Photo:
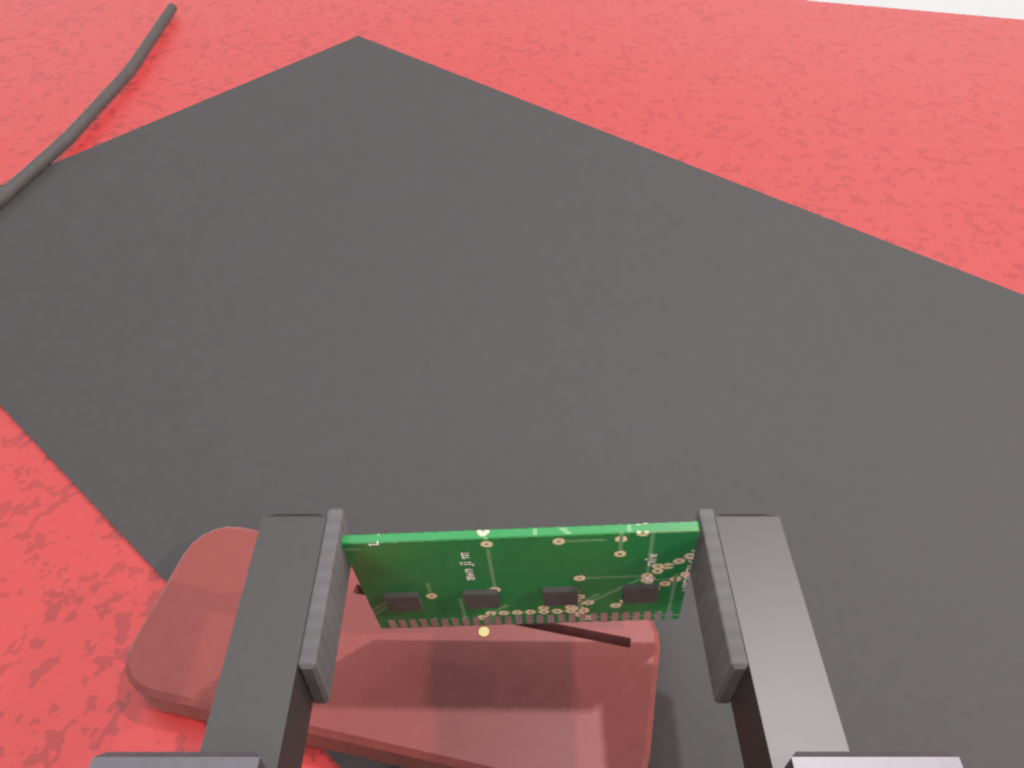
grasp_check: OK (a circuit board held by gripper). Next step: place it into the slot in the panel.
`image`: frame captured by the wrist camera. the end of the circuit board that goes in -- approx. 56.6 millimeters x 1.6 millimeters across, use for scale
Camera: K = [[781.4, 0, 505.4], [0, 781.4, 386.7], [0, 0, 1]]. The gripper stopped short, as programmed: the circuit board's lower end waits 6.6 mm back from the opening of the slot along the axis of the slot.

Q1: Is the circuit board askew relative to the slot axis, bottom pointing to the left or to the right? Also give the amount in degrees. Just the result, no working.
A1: right, 3°

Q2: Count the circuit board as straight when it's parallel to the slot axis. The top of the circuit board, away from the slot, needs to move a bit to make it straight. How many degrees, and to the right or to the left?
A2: 3° to the right

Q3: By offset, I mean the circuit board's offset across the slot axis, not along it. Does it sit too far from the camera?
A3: No.

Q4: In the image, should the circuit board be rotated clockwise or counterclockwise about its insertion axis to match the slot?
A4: clockwise

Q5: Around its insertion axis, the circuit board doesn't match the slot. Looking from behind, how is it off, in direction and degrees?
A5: Counter-clockwise by 12°

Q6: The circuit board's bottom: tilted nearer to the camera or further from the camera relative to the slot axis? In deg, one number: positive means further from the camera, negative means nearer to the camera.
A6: +4

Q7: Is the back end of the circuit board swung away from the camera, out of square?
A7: No

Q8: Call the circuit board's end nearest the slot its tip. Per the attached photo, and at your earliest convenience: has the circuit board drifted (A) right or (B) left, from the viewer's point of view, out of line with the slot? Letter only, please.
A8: A

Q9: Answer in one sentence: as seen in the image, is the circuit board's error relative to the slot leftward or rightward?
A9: Its error is rightward.
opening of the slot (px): [488, 614]
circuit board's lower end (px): [528, 620]
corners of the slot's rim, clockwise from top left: [358, 584], [629, 637], [628, 647], [354, 593]
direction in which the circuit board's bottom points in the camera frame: [0.07, 0.64, 0.77]
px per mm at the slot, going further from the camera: 4.6
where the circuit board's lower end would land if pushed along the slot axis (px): [528, 636]
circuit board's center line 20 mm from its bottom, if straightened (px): [529, 564]
